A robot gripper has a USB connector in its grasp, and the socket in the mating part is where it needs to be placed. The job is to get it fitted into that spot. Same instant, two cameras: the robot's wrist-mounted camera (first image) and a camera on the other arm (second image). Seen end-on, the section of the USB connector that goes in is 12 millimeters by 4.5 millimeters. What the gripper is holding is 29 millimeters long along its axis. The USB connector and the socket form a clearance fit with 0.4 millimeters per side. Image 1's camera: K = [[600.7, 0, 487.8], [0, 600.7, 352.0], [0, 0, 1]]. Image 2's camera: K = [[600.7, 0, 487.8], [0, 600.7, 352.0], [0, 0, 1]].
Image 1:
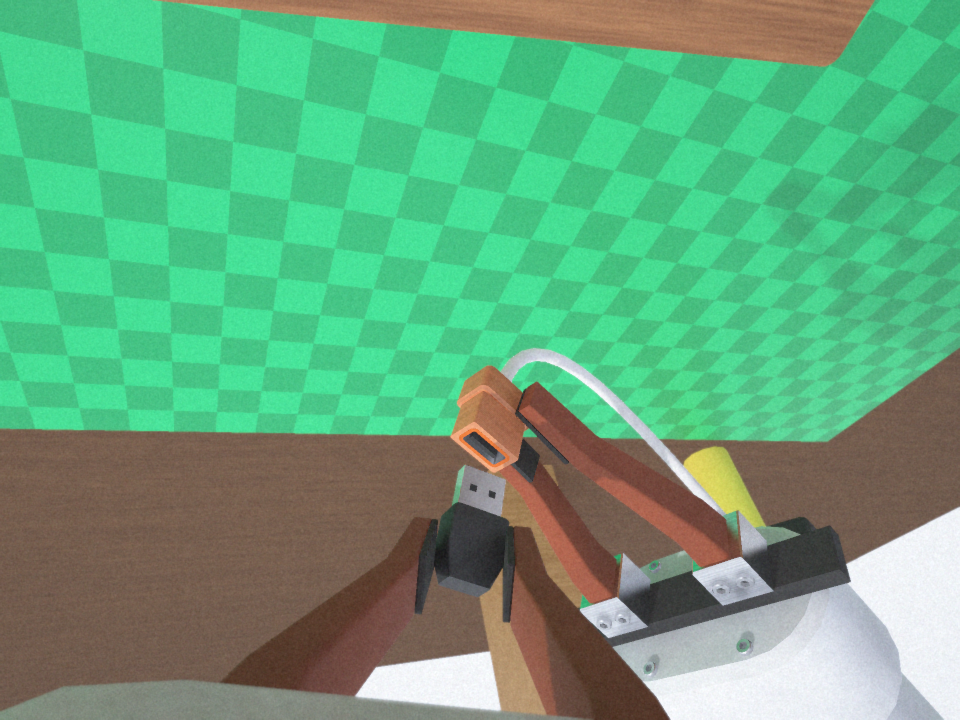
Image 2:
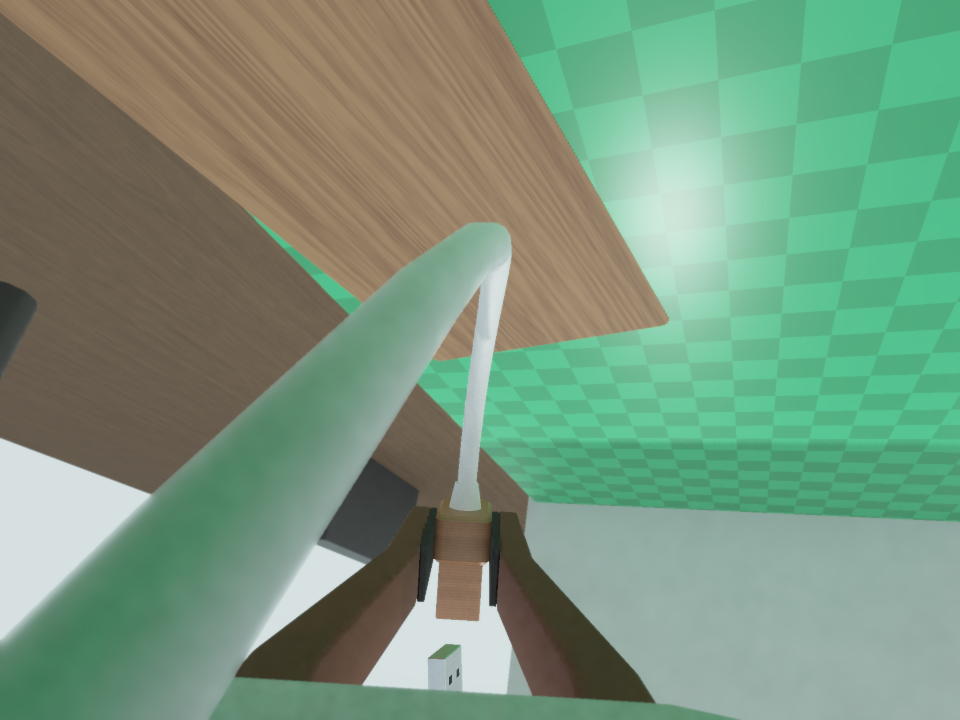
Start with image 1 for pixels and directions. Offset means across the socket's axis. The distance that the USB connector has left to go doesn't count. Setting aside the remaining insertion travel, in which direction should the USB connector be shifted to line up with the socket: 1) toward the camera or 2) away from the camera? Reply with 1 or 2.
2
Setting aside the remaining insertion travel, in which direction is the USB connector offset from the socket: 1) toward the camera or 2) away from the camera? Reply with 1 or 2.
1
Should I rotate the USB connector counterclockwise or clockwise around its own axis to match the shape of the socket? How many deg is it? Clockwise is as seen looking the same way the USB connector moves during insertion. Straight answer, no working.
clockwise, 17 degrees
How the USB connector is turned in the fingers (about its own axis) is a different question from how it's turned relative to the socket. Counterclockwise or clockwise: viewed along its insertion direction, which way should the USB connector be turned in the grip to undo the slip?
It should be turned counterclockwise in the grip.
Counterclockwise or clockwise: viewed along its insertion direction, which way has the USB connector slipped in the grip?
It has slipped clockwise in the grip.
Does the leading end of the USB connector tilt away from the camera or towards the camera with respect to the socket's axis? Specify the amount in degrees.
towards, 11 degrees
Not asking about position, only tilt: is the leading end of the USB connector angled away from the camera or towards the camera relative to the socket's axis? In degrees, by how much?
towards, 11 degrees
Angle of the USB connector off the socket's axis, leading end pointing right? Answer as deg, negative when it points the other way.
-5
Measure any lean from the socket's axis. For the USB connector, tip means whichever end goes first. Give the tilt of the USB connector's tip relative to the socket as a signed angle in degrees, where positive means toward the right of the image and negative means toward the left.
-5°
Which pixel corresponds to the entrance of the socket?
(484, 448)
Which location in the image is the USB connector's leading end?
(482, 475)
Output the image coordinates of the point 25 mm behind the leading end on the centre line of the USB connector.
(466, 568)
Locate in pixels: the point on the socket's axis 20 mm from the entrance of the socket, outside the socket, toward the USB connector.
(468, 505)
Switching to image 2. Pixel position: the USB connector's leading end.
(444, 650)
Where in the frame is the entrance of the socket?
(458, 604)
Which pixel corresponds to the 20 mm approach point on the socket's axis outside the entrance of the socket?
(453, 687)
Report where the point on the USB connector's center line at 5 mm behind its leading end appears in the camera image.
(445, 672)
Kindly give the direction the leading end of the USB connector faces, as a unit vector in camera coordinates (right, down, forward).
[-0.04, -0.98, 0.20]
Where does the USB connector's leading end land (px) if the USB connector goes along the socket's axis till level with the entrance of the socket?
(447, 604)
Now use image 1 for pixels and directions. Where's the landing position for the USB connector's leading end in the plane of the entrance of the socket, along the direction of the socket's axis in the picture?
(490, 444)
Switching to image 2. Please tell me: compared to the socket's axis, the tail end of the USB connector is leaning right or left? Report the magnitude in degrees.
right, 6 degrees
